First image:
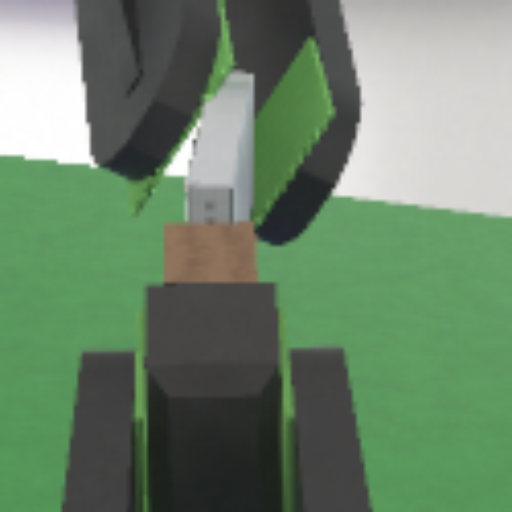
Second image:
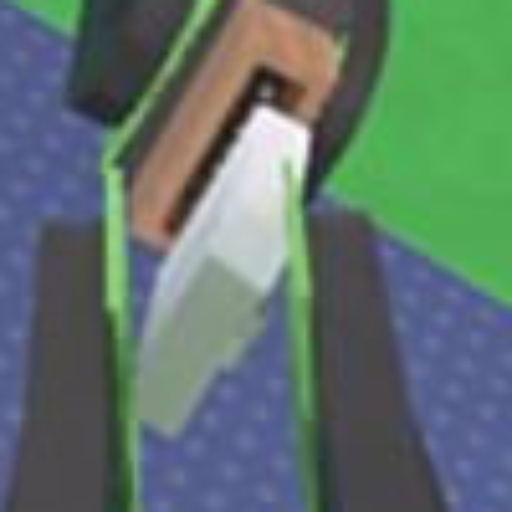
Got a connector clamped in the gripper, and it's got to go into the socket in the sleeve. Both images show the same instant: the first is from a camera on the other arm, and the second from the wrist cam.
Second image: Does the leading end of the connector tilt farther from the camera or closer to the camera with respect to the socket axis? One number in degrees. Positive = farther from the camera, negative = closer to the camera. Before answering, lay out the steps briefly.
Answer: Leading end at (234, 202)
20 mm back along its center line: (207, 317)
If it were straight, that would be at (240, 325)
The difference has a component of 8.0 px closer to the camera
At about 12.48 px/mm, that's 8.0 / 12.48 = 0.6 mm
Its tail end leans asin(0.6 / 20) = 2° that way, so its leading end points farther from the camera
Answer: +2

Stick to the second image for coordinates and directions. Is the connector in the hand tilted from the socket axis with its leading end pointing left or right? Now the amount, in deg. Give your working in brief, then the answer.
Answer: Leading end at (234, 202)
20 mm back along its center line: (207, 317)
If it were straight, that would be at (240, 325)
The difference has a component of 33.4 px left
At about 13.96 px/mm, that's 33.4 / 13.96 = 2.4 mm
Its tail end leans asin(2.4 / 20) = 7° that way, so its leading end points right
Answer: Right, 7 degrees

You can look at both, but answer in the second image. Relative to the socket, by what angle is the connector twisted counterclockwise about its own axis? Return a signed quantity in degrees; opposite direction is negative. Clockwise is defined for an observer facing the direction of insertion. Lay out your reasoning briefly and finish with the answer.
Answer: Across its leading end, its midline runs from (209, 188) to (258, 215)
Matched to the socket, that would run from (209, 188) to (258, 215)
So it's rolled about 0°
Answer: 0

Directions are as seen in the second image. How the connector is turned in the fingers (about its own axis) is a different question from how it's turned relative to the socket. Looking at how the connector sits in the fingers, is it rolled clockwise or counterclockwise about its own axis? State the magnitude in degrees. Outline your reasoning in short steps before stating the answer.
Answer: Across its leading end, its midline runs from (209, 188) to (258, 215)
Square in the fingers, that would run from (206, 202) to (262, 202)
So it's rolled about 32° clockwise
Answer: Clockwise, 32 degrees
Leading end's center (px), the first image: (210, 256)
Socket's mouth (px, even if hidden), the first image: (211, 307)
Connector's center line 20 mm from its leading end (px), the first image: (230, 150)
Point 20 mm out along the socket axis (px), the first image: (208, 187)
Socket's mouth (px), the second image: (232, 158)
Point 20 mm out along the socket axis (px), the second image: (239, 272)
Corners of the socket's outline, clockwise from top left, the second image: (257, 60), (310, 86), (208, 254), (157, 229)
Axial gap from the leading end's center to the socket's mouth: 8.1 mm
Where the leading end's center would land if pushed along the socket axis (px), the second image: (231, 158)
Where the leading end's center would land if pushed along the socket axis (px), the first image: (212, 308)

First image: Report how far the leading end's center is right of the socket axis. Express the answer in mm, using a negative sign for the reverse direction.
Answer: +0.1

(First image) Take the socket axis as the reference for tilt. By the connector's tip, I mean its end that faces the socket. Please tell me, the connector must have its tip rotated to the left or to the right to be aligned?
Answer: To the right.

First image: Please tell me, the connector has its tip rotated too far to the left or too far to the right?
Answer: Too far to the left.
